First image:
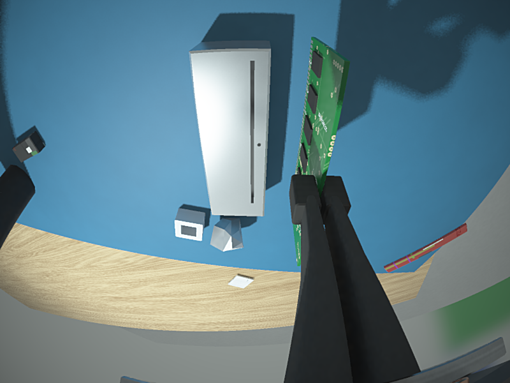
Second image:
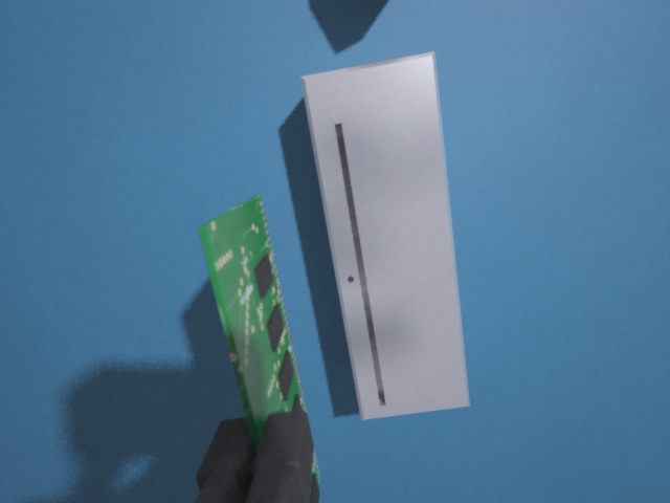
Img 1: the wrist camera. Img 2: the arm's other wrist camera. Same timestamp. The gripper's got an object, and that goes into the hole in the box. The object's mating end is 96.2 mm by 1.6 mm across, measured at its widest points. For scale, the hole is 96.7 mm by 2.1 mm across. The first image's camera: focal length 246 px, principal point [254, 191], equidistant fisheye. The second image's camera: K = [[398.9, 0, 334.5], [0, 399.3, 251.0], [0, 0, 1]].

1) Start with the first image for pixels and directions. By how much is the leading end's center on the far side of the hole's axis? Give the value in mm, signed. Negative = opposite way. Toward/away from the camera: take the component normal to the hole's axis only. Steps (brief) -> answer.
The first image: leading end at [301, 134], hole at [252, 144]
The second image: leading end at [291, 350], hole at [362, 277]
Let g be the gap along the axis, d the offset away from the first image's camera, and s the offset to the right in the first image
s ≈ 26.5 mm
In the first image it looks -6.6 mm out along the axis: 0.54 g + 0.83 d - 0.14 s = -6.6
In the second image it looks 19.4 mm out along the axis: 0.31 g - 0.94 d + 0.14 s = 19.4
Solving: g = 13.5 mm, d = -12.2 mm
So: -12.2

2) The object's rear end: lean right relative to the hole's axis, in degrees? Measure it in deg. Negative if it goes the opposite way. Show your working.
Leading end at [301, 134]
20 mm back along its center line: [308, 158]
If it were straight, that would be at [307, 158]
The difference has a component of 0.6 px right
At about 2.3 px/mm, that's 0.6 / 2.3 = 0.3 mm
Its rear end leans asin(0.3 / 20) = 1° that way, so its leading end points left
So: 1

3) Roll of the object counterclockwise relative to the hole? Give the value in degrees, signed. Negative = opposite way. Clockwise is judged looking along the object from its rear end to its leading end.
0
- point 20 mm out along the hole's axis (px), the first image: [250, 166]
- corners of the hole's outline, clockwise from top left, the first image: [250, 64], [254, 64], [253, 201], [250, 201]
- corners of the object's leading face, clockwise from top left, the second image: [257, 204], [263, 203], [319, 472], [315, 472]
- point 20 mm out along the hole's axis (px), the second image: [365, 299]
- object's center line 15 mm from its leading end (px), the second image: [283, 378]
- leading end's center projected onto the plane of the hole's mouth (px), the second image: [296, 331]
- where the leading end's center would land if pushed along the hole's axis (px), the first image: [298, 122]

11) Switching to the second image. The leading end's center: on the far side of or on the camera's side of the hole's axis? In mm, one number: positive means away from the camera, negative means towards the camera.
21.4
